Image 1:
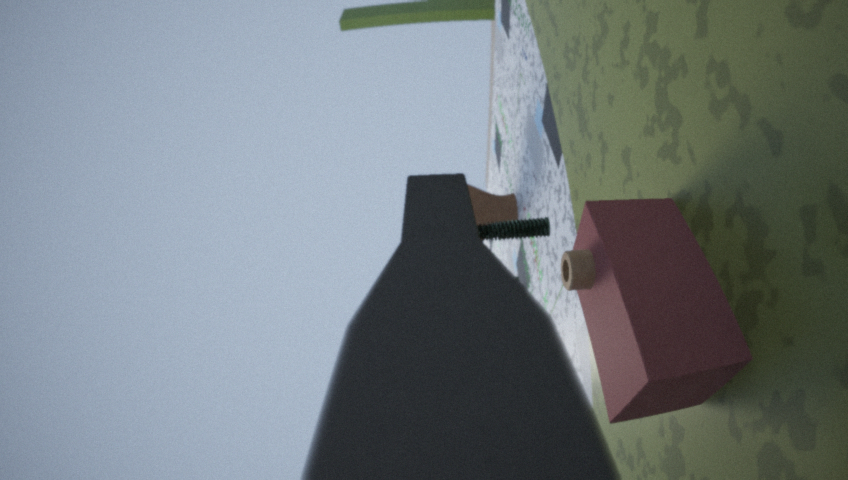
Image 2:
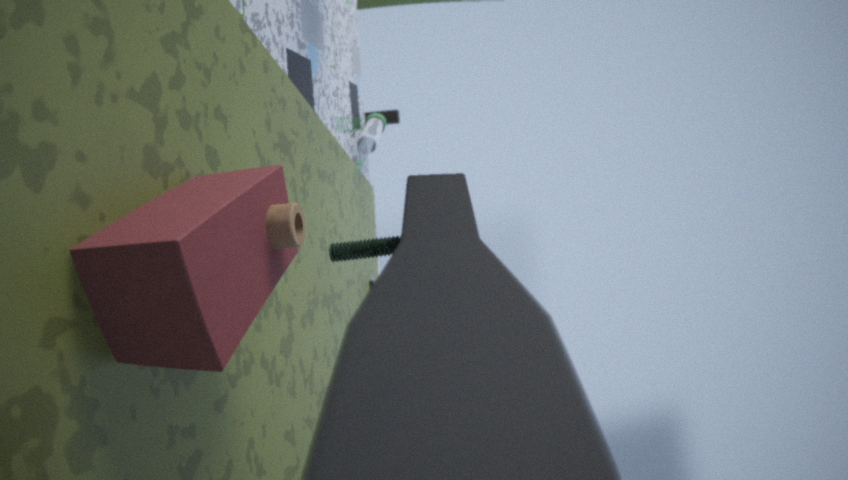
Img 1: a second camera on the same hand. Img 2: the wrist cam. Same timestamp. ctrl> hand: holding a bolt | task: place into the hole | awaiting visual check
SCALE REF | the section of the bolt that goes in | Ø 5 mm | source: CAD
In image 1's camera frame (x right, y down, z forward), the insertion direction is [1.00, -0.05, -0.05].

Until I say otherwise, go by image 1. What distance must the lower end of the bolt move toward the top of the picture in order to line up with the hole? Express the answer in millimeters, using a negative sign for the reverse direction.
-11

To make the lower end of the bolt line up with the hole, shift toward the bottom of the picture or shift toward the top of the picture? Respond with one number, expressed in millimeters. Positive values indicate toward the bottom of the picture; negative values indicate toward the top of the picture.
11

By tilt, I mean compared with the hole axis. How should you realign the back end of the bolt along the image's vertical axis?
Tilt it up

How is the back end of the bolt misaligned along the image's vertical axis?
Tilted down

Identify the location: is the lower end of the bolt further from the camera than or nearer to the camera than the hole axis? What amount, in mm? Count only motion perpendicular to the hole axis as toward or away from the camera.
Nearer, 4 mm

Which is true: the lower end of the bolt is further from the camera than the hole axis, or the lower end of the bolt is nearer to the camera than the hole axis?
Nearer

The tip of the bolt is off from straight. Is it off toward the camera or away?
toward

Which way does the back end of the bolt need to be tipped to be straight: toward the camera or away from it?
The back end needs to be tipped toward the camera.
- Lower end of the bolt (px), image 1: (548, 226)
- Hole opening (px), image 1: (565, 270)
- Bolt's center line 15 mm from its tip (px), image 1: (486, 231)
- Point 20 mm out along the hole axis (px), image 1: (486, 276)
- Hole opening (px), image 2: (298, 225)
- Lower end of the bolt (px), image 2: (331, 252)
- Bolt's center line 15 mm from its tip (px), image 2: (391, 245)
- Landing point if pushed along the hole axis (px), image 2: (312, 254)
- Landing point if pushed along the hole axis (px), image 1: (567, 225)
